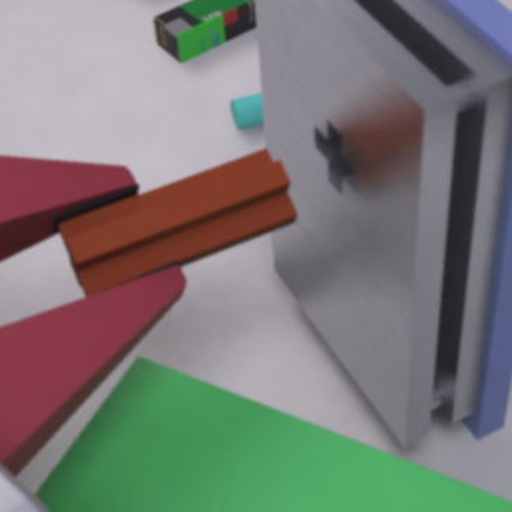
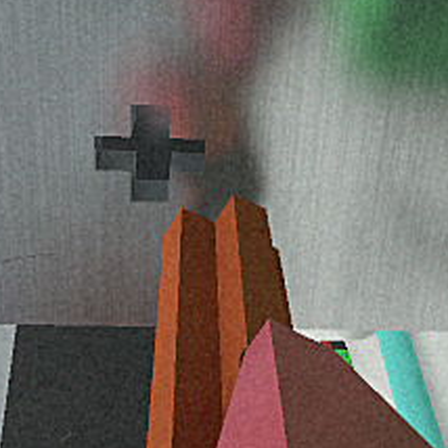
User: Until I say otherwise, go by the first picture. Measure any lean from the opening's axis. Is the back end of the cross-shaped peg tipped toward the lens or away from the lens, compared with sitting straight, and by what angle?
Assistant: Away from the lens, 3°
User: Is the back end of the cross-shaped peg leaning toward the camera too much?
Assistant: No
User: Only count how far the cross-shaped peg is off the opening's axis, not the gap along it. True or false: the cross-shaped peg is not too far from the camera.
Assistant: False
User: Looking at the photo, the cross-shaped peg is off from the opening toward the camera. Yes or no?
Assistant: No
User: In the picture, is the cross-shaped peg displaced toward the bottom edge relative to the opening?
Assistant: Yes
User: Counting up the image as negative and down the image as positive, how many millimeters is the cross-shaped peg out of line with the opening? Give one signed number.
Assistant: +1 mm
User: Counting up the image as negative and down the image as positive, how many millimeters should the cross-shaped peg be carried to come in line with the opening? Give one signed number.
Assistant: -1 mm
